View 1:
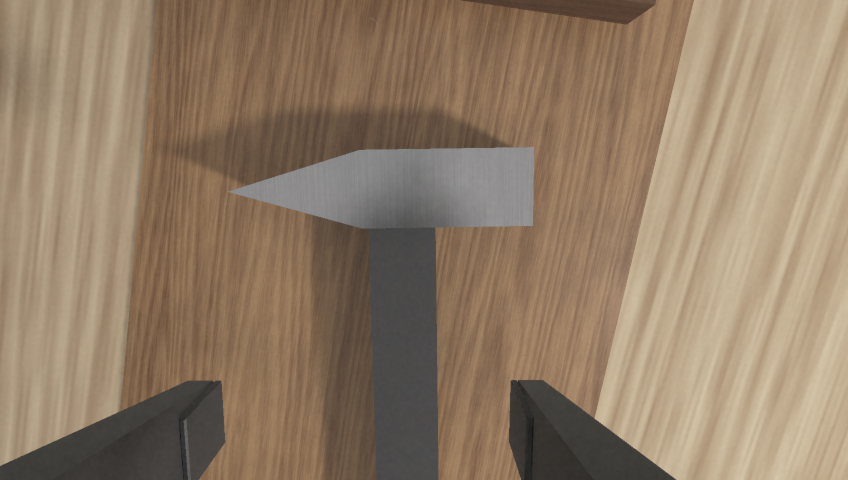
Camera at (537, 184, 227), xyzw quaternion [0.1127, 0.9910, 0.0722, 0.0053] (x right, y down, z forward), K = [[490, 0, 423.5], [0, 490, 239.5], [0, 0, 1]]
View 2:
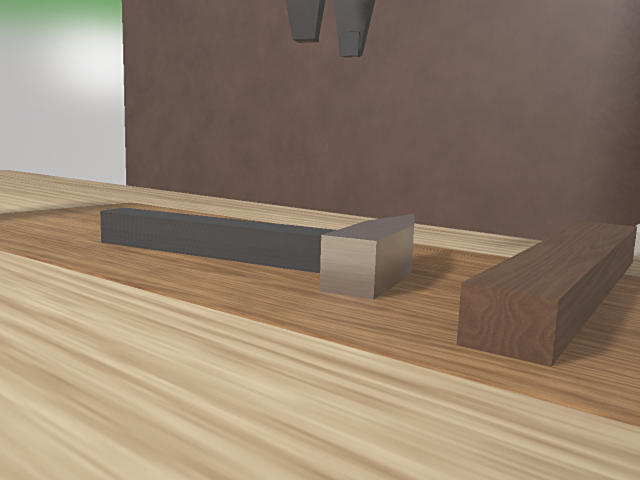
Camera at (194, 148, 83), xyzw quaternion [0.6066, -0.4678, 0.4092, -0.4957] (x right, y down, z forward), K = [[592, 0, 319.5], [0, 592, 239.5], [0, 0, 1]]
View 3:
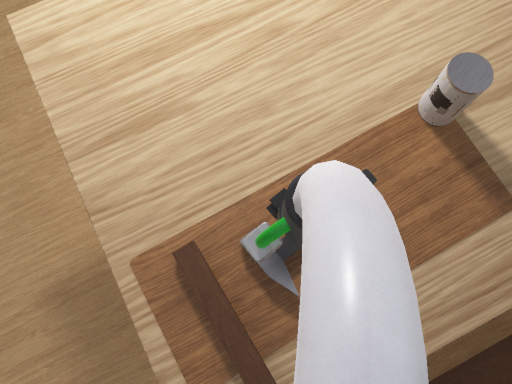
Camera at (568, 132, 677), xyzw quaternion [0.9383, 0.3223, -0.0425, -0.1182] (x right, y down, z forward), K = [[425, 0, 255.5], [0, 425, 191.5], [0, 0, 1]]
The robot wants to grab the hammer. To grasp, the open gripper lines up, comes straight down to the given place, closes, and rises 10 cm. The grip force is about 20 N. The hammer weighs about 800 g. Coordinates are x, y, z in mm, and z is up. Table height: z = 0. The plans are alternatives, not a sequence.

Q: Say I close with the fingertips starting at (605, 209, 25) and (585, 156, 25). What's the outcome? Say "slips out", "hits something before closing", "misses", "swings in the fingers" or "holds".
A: swings in the fingers

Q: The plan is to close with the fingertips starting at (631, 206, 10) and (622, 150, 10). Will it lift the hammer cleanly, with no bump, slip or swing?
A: No
